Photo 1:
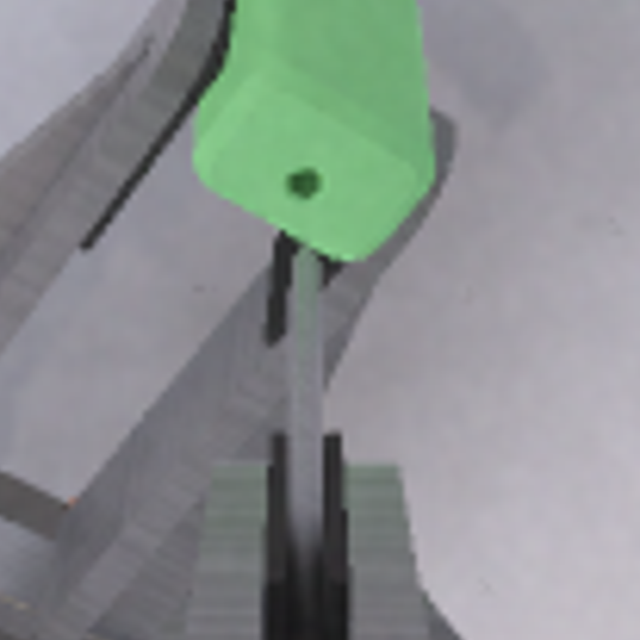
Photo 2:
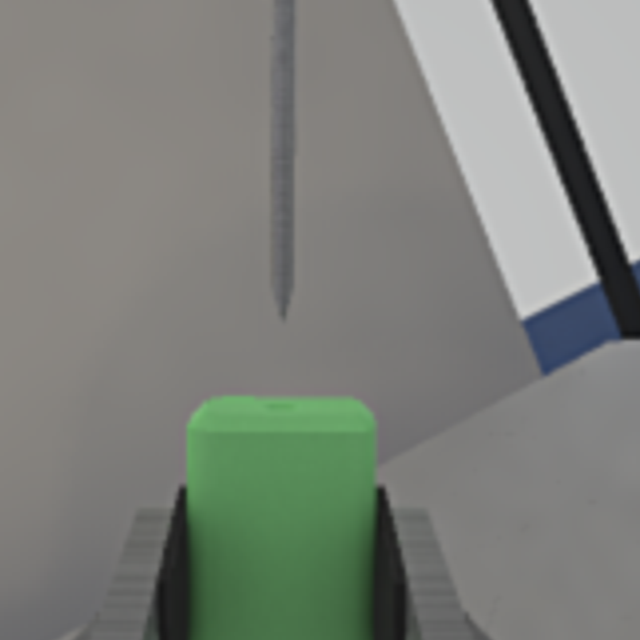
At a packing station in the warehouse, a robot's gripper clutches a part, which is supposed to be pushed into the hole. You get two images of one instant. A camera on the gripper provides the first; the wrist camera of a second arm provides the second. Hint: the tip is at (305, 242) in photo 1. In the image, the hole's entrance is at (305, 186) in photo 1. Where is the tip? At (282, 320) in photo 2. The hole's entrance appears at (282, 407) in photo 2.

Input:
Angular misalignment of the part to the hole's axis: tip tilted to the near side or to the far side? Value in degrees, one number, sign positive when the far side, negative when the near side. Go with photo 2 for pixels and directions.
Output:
0
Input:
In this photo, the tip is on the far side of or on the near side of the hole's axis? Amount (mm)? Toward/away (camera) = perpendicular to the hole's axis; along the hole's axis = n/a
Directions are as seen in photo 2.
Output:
0.0 mm
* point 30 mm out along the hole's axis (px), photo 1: (306, 373)
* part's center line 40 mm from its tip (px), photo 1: (306, 528)
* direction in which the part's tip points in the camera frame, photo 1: [0.00, -0.56, 0.83]
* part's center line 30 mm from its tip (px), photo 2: (283, 51)
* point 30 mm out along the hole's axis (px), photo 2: (283, 140)
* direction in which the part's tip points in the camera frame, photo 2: [0.00, 1.00, 0.09]
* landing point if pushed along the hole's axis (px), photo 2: (282, 407)
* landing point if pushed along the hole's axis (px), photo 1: (305, 186)
